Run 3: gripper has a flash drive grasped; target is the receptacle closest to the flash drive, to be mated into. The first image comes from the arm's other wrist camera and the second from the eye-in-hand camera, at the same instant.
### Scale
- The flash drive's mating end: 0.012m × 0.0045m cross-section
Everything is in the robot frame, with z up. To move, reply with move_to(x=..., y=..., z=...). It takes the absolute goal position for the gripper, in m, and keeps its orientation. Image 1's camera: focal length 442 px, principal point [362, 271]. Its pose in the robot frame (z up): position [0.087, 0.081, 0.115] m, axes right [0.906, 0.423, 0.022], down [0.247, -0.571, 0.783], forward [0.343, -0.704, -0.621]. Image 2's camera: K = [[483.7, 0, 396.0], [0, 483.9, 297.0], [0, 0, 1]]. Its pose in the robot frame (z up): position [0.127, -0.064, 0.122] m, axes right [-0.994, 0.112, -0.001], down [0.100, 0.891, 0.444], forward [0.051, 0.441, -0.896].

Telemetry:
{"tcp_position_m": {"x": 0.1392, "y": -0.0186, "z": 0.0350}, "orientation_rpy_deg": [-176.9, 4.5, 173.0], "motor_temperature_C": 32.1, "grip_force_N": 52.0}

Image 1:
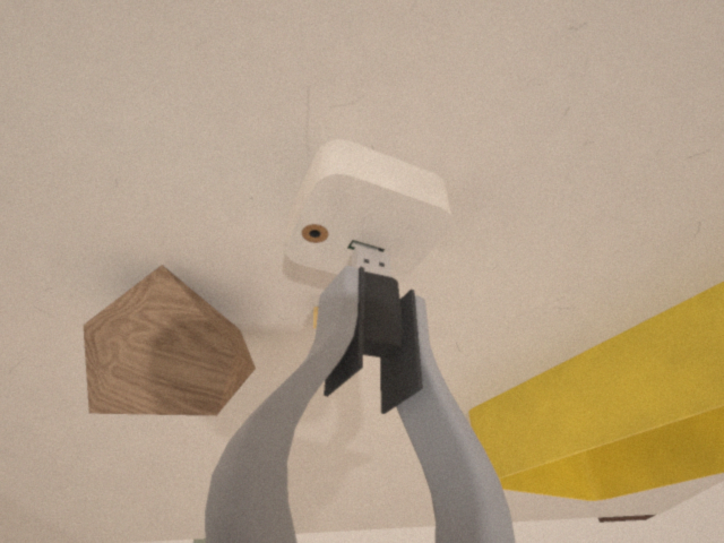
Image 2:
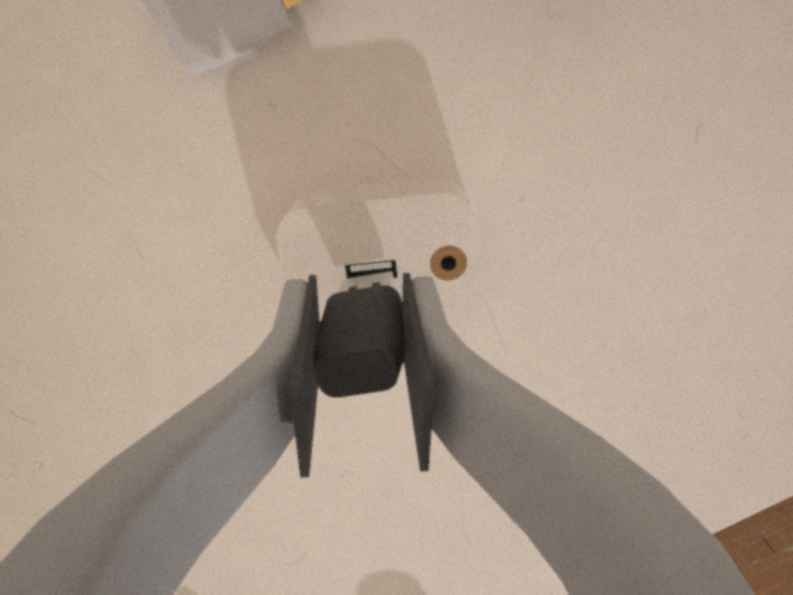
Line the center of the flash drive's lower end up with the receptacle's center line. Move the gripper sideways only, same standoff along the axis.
move_to(x=0.1383, y=-0.0203, z=0.0350)
